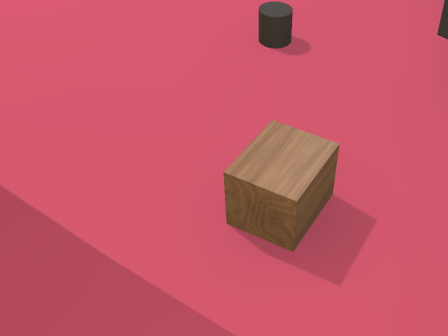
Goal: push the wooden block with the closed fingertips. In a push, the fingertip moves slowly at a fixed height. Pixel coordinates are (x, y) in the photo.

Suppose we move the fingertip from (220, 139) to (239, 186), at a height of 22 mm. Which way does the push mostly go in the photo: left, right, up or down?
down

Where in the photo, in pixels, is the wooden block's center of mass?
(282, 184)

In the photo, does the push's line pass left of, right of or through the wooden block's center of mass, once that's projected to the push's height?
Left of it

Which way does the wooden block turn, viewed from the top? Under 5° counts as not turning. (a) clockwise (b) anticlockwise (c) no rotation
b
